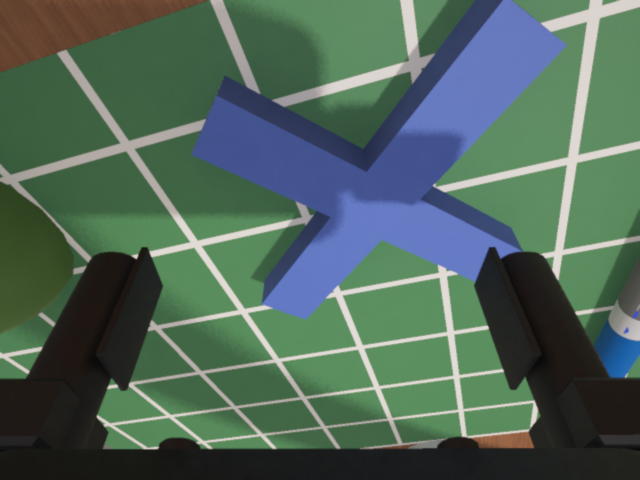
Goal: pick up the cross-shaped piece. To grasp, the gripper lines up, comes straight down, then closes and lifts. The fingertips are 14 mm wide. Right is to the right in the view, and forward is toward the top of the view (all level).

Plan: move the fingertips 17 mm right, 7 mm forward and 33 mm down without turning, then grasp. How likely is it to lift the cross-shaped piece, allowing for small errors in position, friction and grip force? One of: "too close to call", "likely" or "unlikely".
unlikely

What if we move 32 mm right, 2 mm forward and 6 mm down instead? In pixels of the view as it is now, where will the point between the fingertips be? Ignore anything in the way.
(443, 243)

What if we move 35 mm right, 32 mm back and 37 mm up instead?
(465, 470)
